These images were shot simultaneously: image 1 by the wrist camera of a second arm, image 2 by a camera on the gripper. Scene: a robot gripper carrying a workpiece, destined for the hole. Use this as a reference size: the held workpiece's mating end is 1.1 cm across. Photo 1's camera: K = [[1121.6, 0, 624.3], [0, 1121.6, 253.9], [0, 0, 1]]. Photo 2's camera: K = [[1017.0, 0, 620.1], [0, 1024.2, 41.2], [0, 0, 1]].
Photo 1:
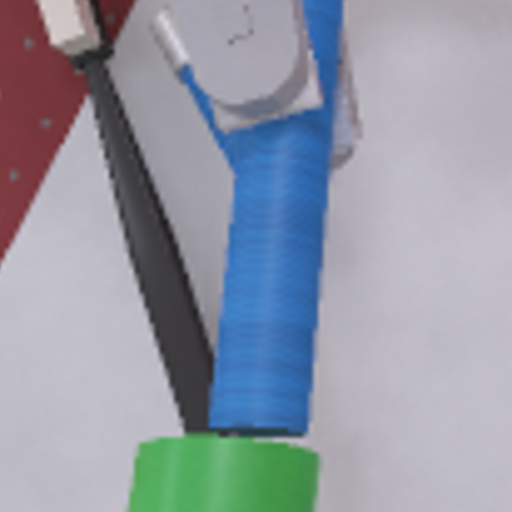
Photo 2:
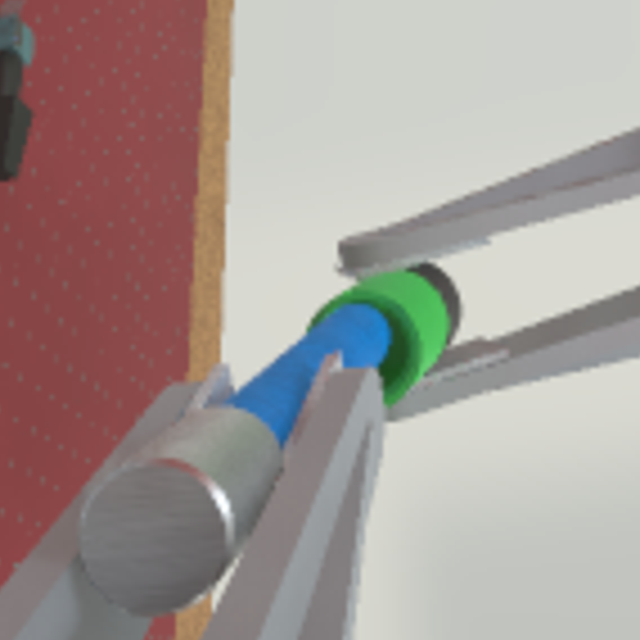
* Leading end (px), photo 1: (258, 432)
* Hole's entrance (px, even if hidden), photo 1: (231, 454)
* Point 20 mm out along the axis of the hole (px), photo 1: (251, 288)
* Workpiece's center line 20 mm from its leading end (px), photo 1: (274, 264)
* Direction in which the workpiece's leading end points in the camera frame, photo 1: [0.00, 0.96, -0.28]
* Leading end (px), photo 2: (355, 337)
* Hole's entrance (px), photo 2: (362, 352)
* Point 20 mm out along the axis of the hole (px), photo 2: (317, 390)
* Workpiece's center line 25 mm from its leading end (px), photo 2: (311, 382)
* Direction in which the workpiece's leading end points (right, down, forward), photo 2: [-0.02, 0.05, 1.00]
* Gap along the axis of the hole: 2.5 mm
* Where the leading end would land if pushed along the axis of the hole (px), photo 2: (360, 333)
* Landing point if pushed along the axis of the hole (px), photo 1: (256, 453)

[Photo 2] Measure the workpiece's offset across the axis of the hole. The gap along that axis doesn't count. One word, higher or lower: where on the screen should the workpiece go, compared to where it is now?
lower

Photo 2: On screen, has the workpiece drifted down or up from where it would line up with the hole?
Up

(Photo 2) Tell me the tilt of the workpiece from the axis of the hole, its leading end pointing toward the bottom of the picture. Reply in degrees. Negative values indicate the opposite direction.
+1

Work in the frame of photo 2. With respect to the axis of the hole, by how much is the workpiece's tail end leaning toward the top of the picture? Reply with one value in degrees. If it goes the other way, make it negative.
+1

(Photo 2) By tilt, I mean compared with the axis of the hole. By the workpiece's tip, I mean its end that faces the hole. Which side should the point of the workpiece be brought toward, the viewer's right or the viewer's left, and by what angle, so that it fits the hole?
The viewer's right, 5°

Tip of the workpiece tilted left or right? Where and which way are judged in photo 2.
Left
